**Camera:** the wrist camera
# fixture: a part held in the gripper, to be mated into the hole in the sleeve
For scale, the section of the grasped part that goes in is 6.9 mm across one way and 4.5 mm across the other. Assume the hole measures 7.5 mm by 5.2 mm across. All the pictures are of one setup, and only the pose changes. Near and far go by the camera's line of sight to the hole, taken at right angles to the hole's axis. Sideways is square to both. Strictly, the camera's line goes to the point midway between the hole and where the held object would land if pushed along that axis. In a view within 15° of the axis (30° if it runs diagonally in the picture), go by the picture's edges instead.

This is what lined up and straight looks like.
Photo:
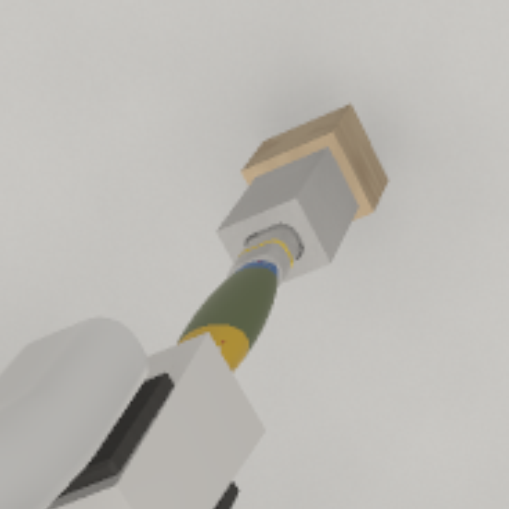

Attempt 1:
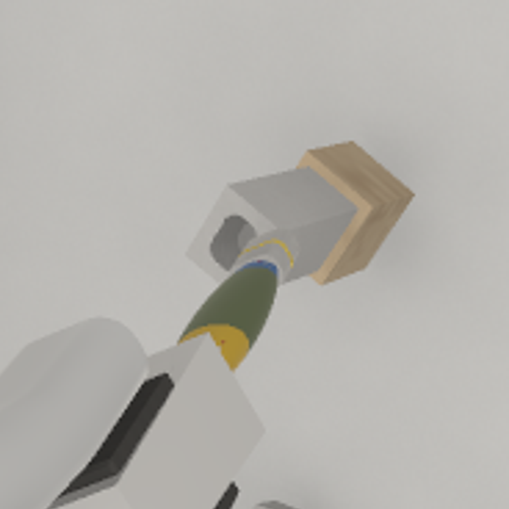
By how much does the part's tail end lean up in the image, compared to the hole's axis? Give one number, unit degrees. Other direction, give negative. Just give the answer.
-14

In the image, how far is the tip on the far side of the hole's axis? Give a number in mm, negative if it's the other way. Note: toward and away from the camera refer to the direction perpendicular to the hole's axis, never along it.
-6.2

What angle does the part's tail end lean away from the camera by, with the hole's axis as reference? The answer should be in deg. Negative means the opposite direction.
-11

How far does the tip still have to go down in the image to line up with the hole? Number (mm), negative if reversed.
-2.1

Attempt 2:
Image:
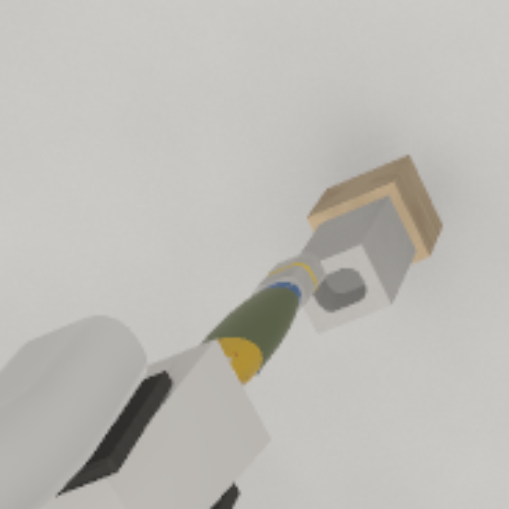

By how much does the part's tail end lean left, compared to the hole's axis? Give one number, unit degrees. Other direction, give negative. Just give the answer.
2

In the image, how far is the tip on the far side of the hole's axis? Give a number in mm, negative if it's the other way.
-4.0

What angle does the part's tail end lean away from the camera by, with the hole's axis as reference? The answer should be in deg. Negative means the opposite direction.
-1

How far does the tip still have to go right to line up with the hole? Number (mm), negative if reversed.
5.6

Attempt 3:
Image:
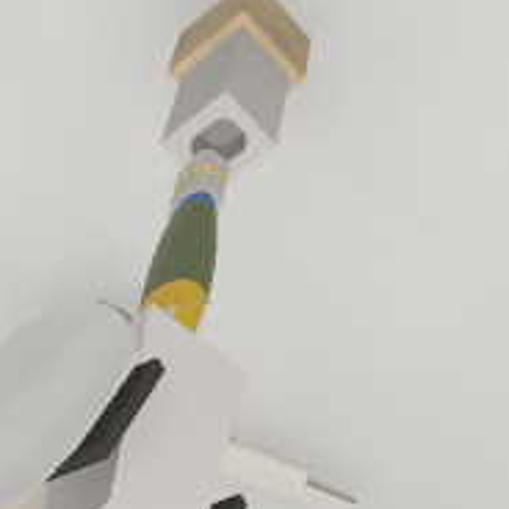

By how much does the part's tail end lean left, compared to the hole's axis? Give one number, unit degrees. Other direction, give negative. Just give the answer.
-1

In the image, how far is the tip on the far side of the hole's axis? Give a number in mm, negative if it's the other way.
-1.1

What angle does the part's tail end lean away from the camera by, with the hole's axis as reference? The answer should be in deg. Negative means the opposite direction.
1

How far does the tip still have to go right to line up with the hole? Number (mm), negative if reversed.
1.0

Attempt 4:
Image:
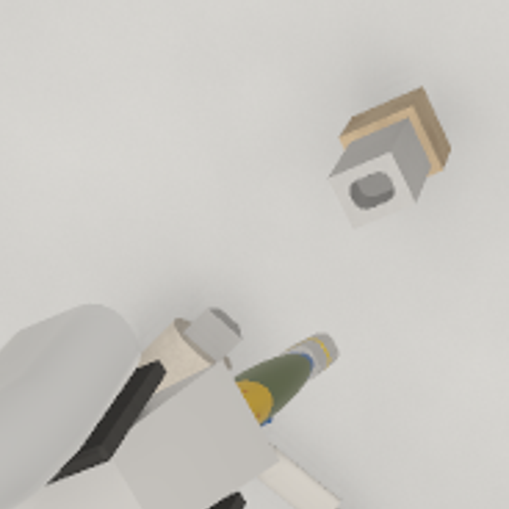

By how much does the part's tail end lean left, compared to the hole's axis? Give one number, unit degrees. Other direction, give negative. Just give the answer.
9

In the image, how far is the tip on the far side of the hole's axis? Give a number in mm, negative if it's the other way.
3.6

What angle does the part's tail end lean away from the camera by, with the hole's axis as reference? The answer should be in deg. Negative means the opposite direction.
-8

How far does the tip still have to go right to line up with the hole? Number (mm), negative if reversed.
-2.9

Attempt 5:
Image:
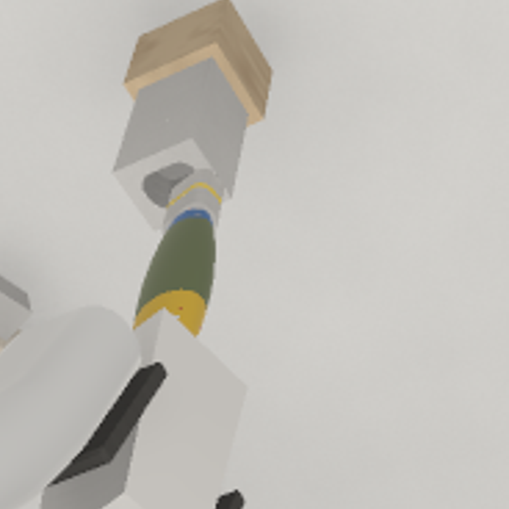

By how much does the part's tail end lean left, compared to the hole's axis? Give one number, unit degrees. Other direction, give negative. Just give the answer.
0

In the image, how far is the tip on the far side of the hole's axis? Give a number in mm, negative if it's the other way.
-3.1

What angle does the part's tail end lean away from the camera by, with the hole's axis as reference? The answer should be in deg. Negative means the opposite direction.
-6

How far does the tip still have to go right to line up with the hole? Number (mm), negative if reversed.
-3.2

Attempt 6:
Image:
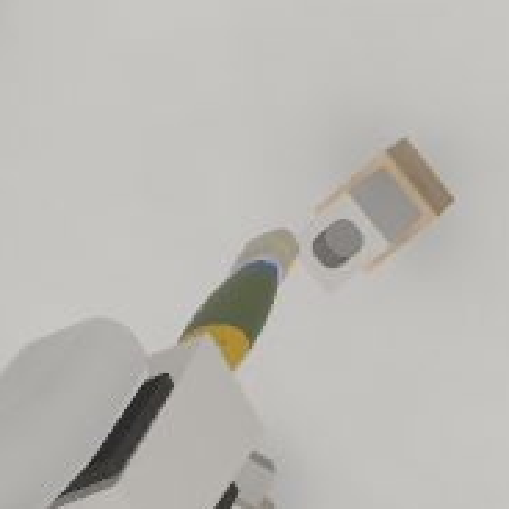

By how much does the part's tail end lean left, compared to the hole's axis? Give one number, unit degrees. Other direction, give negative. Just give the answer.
-4

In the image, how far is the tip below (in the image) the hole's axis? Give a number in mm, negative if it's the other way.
-2.6

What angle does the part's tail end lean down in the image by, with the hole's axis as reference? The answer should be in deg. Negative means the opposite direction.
8

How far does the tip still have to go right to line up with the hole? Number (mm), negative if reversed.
4.3

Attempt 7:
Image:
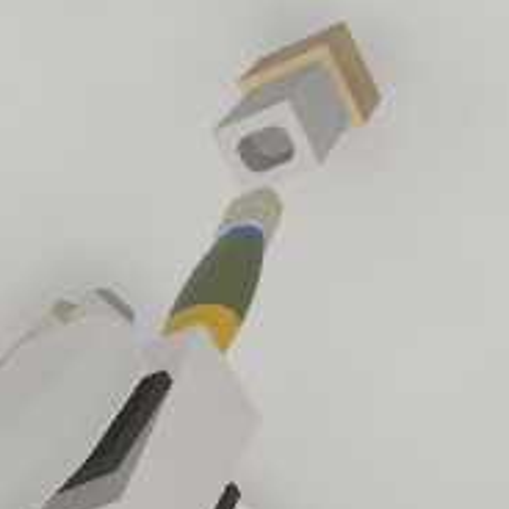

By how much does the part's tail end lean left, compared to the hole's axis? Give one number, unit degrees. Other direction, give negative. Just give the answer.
-2

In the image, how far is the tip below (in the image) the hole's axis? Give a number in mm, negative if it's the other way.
3.5

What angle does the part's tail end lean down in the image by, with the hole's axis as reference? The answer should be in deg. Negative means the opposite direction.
5

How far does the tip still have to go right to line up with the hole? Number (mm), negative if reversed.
-1.5
